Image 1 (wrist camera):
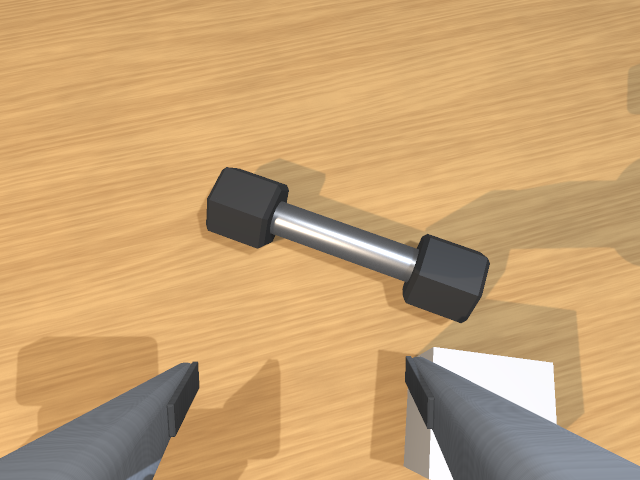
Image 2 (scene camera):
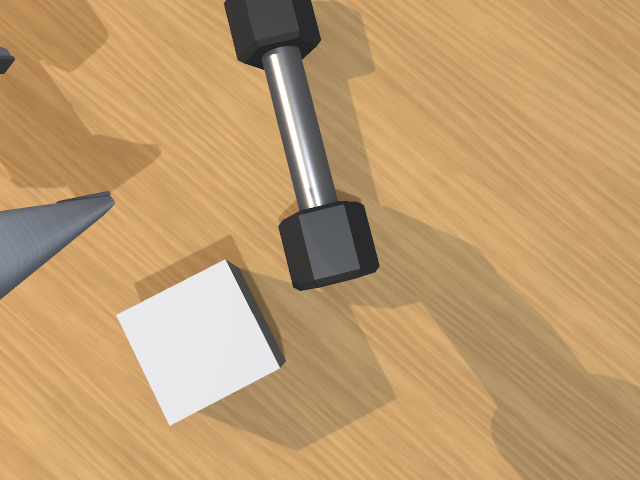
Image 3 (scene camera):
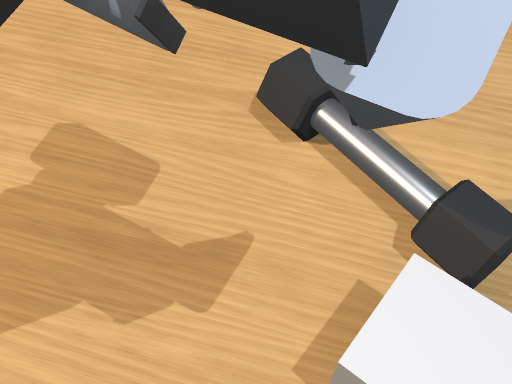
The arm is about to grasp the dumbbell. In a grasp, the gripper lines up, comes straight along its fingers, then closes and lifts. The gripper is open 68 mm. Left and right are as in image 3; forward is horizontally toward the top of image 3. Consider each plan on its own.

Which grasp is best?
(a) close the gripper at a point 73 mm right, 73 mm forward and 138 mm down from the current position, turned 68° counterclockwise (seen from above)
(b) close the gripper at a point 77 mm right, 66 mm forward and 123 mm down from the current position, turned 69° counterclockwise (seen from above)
(a)
